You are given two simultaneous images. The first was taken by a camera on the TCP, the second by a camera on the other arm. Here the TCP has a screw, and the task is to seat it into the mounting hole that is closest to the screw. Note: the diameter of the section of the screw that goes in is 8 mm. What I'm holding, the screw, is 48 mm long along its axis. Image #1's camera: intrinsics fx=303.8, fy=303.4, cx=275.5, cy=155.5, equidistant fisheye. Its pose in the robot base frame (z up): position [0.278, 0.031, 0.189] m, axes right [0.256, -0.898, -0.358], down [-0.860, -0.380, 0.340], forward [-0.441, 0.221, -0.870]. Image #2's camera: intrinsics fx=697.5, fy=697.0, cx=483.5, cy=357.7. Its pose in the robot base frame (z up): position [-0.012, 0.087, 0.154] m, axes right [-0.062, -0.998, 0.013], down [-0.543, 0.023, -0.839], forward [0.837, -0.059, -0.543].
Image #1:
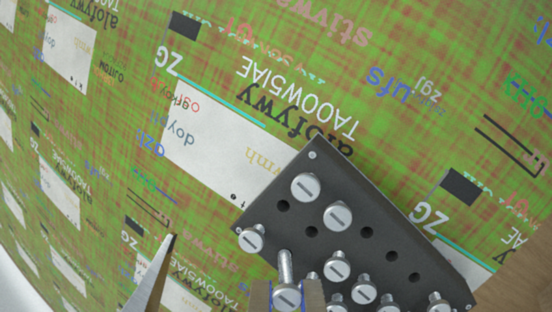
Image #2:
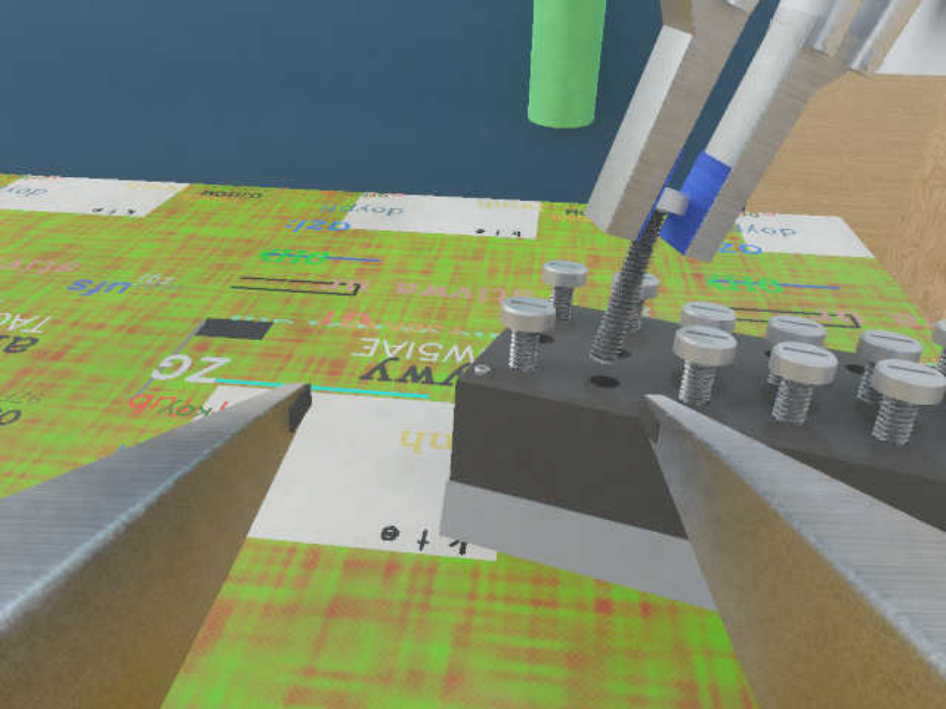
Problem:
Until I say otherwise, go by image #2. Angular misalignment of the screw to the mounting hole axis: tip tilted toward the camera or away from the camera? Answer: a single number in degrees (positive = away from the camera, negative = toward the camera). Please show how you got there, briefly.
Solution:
If it were straight, the screw would be seen about 68° from end-on
It's seen about 78° from end-on
Its tail end leans 78 - 68 = 10° away from the camera, so its tip points toward the camera
Answer: -10
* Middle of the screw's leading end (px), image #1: (284, 254)
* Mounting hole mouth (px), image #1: (286, 254)
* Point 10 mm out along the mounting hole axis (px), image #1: (282, 262)
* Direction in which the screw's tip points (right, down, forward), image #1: [0.00, -0.18, 0.98]
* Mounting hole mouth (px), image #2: (605, 381)
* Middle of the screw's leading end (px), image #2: (602, 360)
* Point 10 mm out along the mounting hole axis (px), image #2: (610, 347)
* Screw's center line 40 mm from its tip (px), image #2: (651, 218)
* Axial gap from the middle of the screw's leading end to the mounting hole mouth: 5.2 mm
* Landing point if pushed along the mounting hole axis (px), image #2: (599, 377)
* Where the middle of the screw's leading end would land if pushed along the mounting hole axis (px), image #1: (286, 250)

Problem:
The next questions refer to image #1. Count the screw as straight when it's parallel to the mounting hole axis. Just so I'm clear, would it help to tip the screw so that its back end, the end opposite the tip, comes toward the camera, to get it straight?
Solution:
No

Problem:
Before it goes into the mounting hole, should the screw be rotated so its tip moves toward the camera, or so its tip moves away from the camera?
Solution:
It should be rotated so its tip moves toward the camera.
